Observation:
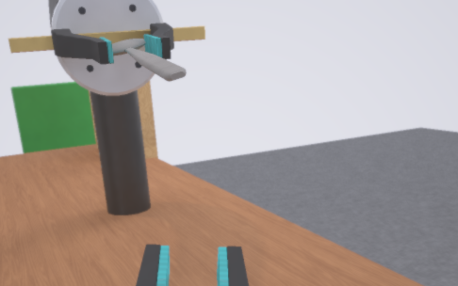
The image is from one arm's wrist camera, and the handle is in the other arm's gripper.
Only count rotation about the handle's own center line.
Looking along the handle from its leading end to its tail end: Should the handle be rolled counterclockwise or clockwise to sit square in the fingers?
clockwise
